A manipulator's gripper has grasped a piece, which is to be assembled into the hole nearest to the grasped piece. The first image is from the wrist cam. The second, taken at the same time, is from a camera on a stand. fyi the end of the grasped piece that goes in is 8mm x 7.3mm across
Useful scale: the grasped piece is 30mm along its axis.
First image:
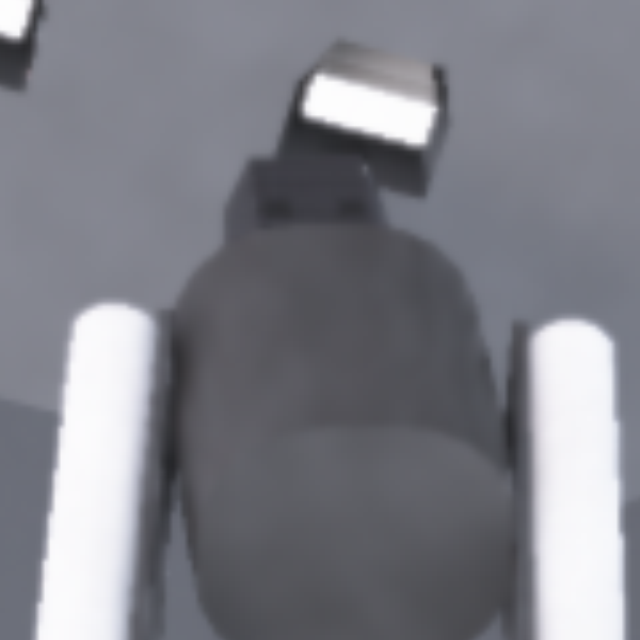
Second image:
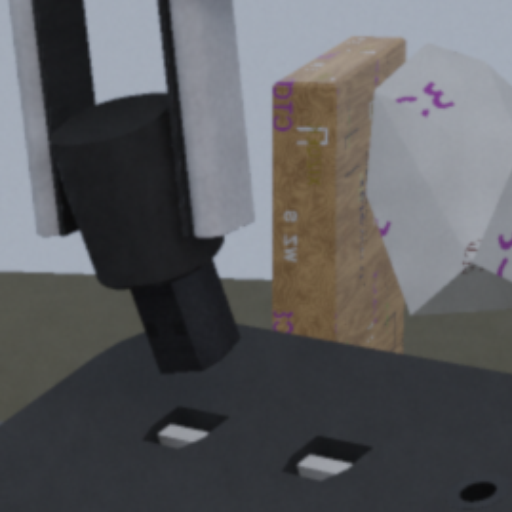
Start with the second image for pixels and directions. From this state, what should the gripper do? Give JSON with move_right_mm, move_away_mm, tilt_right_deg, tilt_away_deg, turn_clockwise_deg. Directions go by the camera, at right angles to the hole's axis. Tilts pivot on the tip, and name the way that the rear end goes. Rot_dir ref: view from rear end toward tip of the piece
{"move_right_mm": -3.8, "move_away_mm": 0.4, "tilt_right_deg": 3, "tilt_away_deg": -4, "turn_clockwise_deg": 15}
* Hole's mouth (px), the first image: (369, 117)
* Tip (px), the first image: (303, 218)
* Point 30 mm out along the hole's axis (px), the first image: (375, 410)
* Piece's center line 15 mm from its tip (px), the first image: (328, 374)
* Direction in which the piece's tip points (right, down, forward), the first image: [-0.11, -0.46, 0.88]
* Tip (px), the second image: (196, 358)
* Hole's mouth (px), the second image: (182, 427)
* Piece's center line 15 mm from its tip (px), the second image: (154, 238)
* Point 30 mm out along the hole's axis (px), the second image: (112, 191)
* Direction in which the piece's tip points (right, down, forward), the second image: [0.32, 0.85, 0.40]
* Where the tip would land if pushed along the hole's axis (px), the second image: (214, 419)
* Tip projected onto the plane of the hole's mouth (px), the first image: (305, 148)
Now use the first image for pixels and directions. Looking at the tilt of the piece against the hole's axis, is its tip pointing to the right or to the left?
Left
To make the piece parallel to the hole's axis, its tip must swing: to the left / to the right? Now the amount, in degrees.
5° right
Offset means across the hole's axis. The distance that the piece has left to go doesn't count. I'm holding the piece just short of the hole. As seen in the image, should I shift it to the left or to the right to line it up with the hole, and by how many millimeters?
To the right, 3 mm
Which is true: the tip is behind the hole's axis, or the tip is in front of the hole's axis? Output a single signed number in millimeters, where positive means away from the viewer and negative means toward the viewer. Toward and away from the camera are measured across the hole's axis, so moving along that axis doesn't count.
2
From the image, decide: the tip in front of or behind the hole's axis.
Behind
